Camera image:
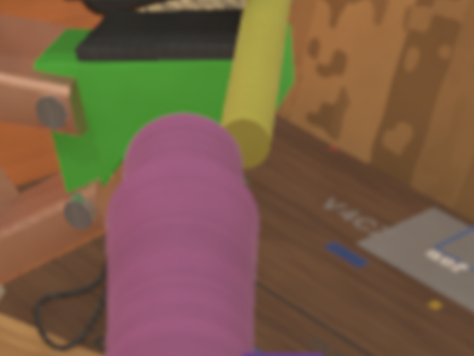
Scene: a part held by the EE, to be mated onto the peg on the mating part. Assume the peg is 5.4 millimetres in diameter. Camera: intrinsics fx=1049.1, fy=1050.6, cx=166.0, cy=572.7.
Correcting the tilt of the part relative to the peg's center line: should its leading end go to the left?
No
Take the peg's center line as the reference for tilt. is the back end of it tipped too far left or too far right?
right
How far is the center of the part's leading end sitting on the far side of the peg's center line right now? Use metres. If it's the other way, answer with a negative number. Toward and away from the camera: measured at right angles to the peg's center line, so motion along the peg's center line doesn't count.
-0.0007
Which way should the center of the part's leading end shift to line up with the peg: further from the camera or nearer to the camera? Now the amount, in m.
0.0007 m further
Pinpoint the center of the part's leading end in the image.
(183,167)
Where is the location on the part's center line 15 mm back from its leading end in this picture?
(181,265)
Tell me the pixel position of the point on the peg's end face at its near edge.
(249,119)
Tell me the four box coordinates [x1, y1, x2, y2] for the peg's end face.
[217, 119, 269, 168]
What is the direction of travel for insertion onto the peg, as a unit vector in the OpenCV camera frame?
[0.14, -0.78, 0.61]
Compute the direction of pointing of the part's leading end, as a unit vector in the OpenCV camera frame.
[0.02, -0.81, 0.59]
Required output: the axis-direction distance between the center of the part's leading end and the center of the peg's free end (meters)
0.0077
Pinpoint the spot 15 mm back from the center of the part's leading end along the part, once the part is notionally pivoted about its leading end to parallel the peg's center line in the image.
(161,260)
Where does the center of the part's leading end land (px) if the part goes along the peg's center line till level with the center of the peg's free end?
(192,126)
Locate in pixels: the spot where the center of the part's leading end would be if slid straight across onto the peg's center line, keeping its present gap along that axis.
(236,186)
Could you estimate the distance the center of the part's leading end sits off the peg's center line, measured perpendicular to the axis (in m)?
0.0055
